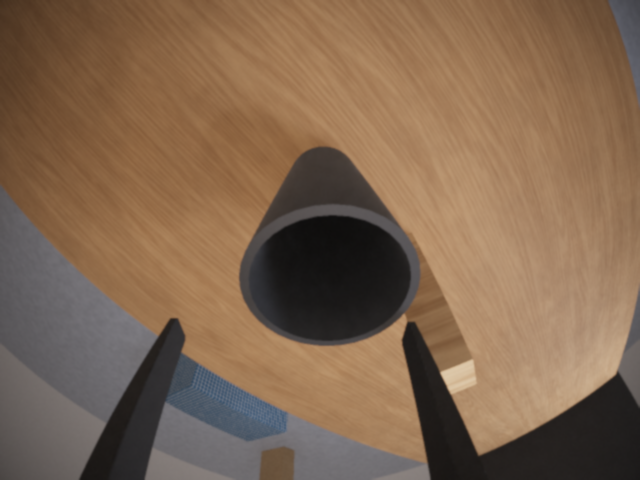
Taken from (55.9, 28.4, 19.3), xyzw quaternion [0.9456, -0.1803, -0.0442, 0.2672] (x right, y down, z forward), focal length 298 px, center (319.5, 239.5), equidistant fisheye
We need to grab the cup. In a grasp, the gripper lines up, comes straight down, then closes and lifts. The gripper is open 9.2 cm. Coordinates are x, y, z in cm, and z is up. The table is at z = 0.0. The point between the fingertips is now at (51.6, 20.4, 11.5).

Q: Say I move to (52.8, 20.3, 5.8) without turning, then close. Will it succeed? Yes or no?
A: Yes

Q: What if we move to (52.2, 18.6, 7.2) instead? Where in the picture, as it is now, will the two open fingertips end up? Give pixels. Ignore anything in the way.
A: (236, 288) and (404, 287)

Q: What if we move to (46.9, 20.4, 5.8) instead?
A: (159, 273) and (303, 277)
